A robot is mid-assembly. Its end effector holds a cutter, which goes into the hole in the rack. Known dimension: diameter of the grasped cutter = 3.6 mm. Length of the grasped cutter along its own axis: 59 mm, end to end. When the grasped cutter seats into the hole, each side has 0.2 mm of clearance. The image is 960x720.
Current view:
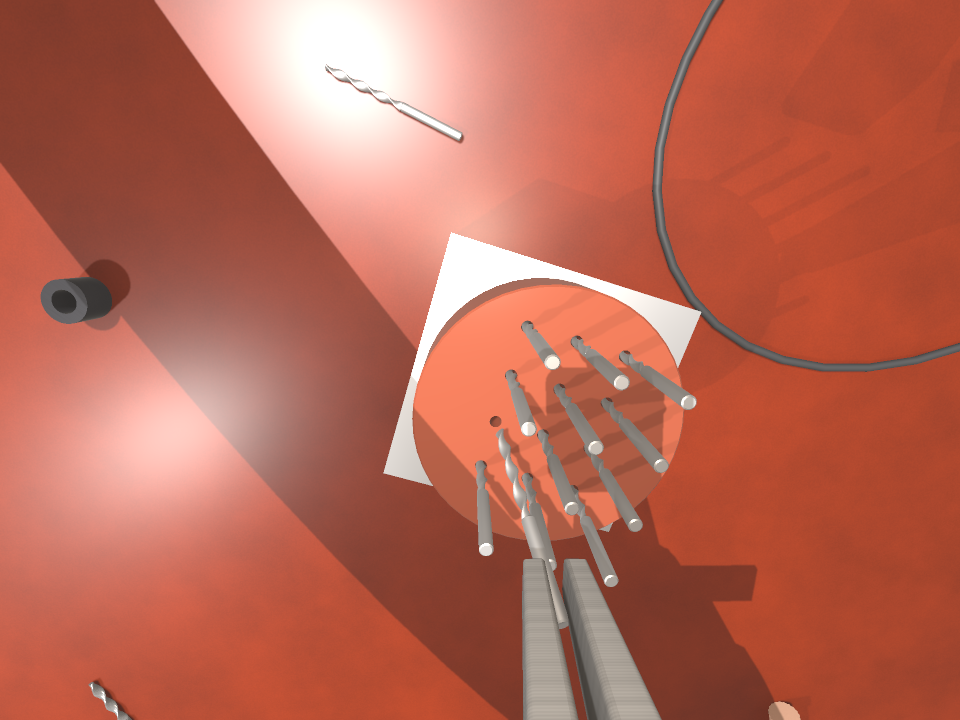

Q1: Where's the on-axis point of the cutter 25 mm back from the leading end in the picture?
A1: (520, 495)
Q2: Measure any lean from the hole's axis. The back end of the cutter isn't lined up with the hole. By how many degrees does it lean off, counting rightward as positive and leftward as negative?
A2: +6.0°
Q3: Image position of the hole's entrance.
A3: (495, 421)
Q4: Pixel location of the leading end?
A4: (499, 432)
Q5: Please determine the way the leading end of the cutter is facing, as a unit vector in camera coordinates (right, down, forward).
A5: [-0.19, -0.56, 0.81]
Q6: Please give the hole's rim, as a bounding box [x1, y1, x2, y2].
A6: [489, 416, 501, 427]
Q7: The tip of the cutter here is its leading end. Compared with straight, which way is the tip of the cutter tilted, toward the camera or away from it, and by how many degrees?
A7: Toward the camera, 21.5°
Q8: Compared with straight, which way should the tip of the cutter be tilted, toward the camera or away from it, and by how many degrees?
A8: Away from the camera, 21.5°
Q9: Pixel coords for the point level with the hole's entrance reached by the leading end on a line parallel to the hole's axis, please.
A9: (498, 423)
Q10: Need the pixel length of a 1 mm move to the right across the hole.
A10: 3.1
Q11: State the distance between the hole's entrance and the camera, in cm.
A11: 15.4 cm
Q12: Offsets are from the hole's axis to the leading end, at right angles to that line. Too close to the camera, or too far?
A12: Too far.
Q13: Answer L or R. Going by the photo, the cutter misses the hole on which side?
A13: R
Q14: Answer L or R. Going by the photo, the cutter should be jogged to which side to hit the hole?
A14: L
